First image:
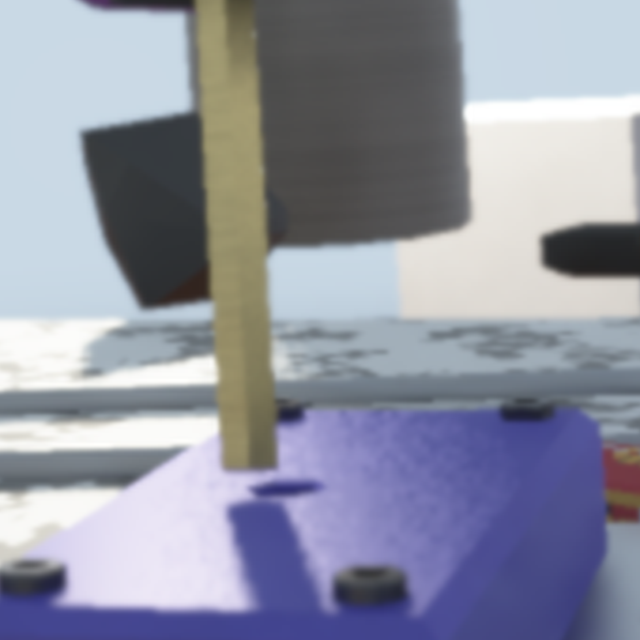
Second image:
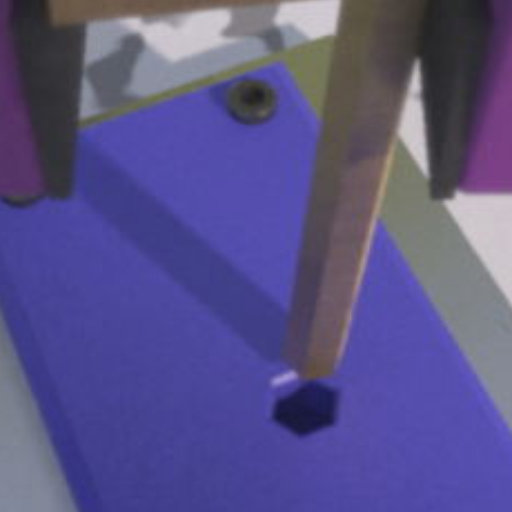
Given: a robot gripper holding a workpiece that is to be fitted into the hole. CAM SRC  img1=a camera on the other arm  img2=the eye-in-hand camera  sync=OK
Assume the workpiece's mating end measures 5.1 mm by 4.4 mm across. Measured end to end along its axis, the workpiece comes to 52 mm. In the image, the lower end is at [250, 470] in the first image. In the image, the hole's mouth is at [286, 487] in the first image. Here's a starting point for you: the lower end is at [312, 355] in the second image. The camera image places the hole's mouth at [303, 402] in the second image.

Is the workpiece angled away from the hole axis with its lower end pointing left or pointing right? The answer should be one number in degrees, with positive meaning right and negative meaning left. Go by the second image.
-5

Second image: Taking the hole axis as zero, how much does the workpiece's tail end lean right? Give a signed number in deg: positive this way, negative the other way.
5

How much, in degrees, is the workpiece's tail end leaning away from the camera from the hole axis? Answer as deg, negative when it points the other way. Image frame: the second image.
-6

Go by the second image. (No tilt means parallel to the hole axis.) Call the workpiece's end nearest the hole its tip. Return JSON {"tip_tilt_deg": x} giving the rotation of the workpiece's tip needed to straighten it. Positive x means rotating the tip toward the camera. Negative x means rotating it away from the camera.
{"tip_tilt_deg": 6}

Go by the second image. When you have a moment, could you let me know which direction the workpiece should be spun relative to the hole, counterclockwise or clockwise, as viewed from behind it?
Counterclockwise

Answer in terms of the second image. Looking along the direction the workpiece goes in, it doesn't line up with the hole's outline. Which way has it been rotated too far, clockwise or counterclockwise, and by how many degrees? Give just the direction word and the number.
clockwise 14

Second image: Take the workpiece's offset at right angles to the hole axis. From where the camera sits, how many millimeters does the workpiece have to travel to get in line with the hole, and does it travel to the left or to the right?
1 mm, to the left

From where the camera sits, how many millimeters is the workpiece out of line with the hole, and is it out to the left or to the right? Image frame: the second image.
1 mm, to the right

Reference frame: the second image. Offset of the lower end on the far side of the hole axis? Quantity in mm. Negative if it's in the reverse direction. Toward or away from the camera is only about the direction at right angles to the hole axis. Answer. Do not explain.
3

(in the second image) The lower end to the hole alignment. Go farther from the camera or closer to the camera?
Closer

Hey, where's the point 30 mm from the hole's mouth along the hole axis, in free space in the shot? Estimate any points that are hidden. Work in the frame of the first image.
[261, 100]

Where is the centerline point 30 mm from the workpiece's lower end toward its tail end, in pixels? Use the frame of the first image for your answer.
[229, 80]

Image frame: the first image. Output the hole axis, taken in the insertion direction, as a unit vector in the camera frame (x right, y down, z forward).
[0.07, 1.00, 0.04]

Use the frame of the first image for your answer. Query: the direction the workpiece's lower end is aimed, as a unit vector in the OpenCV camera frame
[0.05, 0.99, -0.09]

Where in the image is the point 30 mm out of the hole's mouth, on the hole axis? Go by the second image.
[304, 172]

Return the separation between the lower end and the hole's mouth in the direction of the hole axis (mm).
2 mm

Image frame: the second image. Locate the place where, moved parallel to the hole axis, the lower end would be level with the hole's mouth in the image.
[311, 366]

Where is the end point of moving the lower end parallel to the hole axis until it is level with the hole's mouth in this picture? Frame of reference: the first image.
[252, 495]

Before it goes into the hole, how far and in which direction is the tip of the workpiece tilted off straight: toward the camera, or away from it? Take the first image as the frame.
8° toward the camera

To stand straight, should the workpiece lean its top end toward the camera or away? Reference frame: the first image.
toward
